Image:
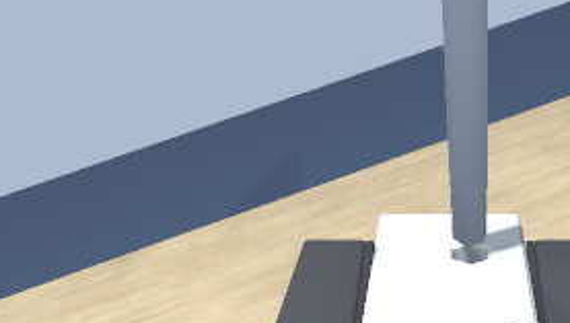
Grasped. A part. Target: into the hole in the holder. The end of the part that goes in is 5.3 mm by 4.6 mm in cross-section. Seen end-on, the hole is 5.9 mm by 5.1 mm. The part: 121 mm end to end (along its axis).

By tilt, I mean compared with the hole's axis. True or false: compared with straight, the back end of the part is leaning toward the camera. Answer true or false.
true
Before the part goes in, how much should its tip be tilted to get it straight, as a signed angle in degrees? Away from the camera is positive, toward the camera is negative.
-17°
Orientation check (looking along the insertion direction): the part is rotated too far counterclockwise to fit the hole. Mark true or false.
False
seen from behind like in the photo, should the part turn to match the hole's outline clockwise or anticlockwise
anticlockwise
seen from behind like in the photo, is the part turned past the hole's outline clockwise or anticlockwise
clockwise
